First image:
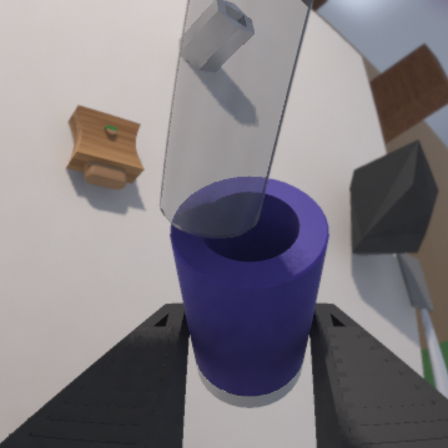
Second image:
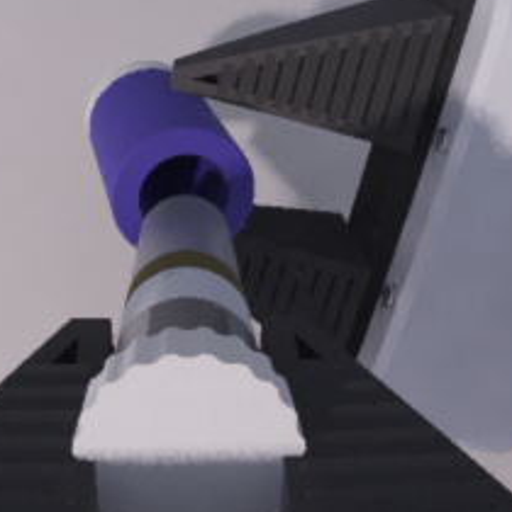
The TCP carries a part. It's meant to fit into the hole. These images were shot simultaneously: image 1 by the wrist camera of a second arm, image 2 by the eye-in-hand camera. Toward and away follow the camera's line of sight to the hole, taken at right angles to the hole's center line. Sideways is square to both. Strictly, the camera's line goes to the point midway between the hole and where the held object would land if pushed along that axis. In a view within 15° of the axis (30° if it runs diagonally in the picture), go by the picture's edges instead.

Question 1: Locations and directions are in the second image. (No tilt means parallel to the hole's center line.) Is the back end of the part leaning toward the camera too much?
Yes
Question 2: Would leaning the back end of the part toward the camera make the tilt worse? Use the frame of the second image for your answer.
Yes
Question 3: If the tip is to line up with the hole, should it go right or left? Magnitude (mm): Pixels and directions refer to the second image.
2.9 mm right
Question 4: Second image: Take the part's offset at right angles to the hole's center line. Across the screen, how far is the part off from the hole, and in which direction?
2.9 mm to the left
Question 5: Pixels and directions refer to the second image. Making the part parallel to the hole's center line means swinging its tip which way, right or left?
left
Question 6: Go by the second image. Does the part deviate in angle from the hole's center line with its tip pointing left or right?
right
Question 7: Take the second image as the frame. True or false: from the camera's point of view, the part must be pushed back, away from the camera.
False
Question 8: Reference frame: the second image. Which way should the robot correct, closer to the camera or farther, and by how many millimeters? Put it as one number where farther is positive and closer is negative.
-5.6 mm
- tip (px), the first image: (208, 213)
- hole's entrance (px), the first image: (249, 224)
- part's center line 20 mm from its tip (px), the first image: (231, 87)
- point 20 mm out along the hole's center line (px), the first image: (249, 114)
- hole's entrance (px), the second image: (184, 197)
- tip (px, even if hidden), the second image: (184, 237)
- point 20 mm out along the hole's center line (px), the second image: (210, 249)
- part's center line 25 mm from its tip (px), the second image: (185, 275)
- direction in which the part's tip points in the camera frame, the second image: [-0.02, -0.30, 0.95]
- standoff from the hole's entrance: 3.0 mm
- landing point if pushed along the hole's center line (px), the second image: (181, 229)
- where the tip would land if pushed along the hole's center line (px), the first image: (209, 227)
